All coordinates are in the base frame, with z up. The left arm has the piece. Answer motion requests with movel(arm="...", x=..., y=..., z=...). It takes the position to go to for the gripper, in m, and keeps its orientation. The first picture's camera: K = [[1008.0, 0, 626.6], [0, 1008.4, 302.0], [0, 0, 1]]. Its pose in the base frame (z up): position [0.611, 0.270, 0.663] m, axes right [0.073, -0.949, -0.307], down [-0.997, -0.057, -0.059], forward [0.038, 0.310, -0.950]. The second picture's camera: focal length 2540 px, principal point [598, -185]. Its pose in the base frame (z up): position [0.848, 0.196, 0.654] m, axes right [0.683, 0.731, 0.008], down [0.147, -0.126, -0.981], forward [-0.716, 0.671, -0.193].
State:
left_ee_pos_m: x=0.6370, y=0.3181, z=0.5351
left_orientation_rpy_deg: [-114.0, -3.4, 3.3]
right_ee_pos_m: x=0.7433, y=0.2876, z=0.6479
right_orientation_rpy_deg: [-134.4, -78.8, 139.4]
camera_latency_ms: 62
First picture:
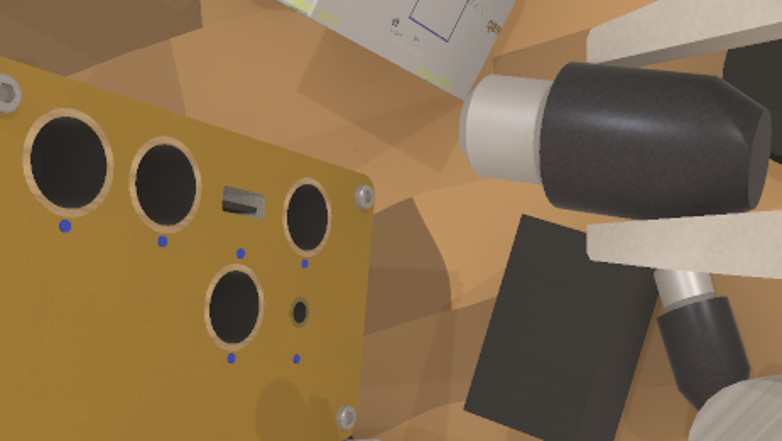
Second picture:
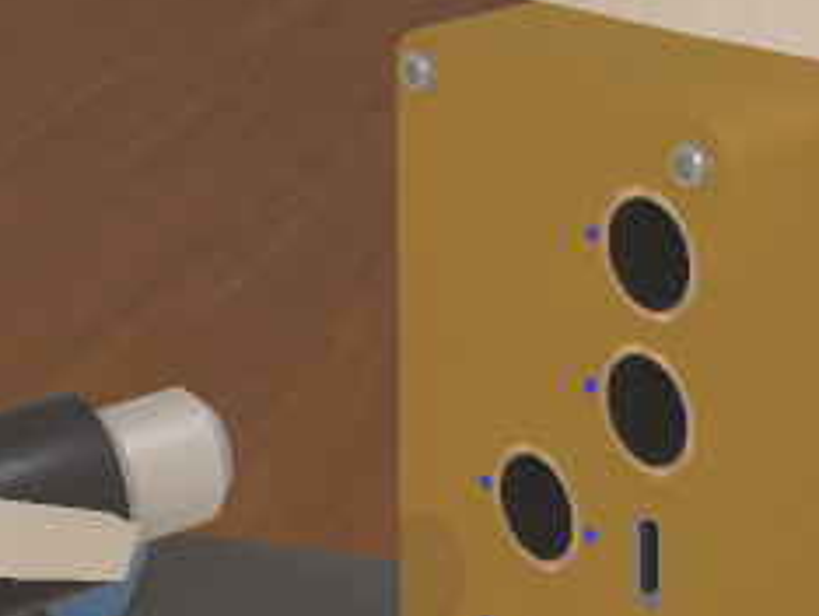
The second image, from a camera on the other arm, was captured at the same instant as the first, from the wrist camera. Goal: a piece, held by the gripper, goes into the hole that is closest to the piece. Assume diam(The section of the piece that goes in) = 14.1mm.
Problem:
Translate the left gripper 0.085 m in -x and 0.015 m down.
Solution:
movel(arm="left", x=0.5520, y=0.3181, z=0.5201)
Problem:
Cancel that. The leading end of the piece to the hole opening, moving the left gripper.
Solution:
movel(arm="left", x=0.6303, y=0.3885, z=0.5366)
